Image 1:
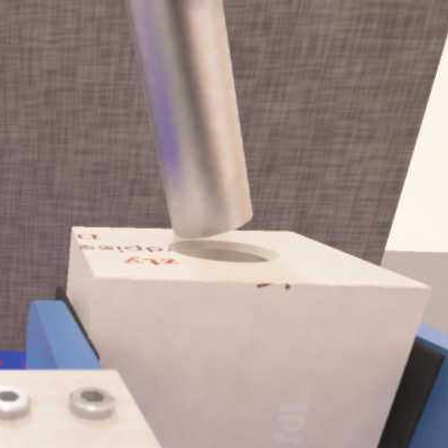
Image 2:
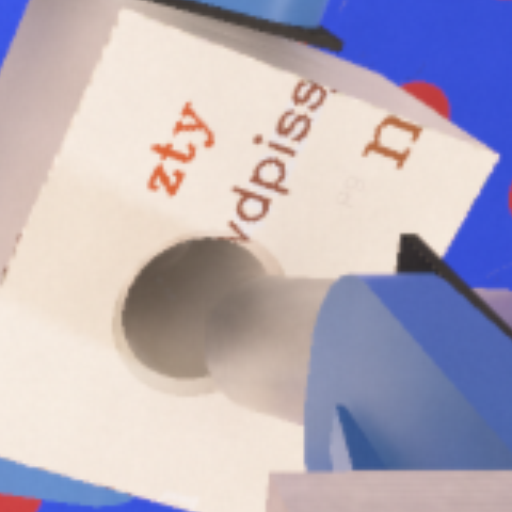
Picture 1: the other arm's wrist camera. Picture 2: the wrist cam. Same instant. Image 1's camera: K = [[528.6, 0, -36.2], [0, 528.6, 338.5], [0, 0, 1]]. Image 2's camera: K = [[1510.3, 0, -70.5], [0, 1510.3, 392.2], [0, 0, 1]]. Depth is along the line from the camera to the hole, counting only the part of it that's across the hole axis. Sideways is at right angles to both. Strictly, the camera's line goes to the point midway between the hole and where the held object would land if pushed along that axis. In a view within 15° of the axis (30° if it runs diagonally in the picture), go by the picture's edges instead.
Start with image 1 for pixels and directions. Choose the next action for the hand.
Tilt the held part's tail end 17 degrees to the right and 13 degrees away from the viewer, pivoting on its tip. Shift the held part 2 mm to the right and 5 mm toward the viewer. Then guide it straight in.
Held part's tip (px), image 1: [211, 222]
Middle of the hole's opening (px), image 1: [222, 250]
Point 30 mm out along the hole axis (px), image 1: [263, 31]
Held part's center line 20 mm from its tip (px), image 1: [189, 97]
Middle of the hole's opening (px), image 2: [201, 315]
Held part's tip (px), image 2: [270, 344]
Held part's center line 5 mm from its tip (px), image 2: [293, 348]
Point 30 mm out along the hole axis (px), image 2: [330, 491]
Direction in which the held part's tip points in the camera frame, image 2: [-0.17, -0.10, 0.98]
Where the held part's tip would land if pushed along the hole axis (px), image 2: [257, 327]
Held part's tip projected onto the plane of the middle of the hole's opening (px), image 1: [208, 243]
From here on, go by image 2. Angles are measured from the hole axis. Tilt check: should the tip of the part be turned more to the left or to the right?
right
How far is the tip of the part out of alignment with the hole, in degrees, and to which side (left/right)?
15 degrees, left
